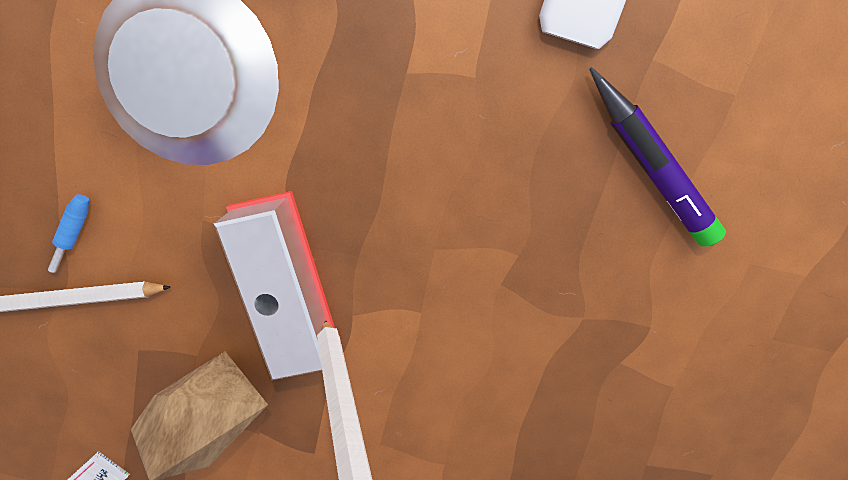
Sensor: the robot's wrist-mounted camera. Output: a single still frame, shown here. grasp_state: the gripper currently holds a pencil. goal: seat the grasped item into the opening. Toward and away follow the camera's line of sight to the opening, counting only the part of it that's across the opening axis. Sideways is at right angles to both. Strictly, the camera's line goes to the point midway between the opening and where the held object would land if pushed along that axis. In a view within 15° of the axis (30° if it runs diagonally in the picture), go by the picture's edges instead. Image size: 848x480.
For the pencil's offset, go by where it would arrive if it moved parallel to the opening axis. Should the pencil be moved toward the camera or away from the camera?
away from the camera
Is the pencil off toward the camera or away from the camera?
toward the camera
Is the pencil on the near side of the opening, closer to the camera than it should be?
Yes
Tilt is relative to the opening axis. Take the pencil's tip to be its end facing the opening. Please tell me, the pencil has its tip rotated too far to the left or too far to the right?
Too far to the left.
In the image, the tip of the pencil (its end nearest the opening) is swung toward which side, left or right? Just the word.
left
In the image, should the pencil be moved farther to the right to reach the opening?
No
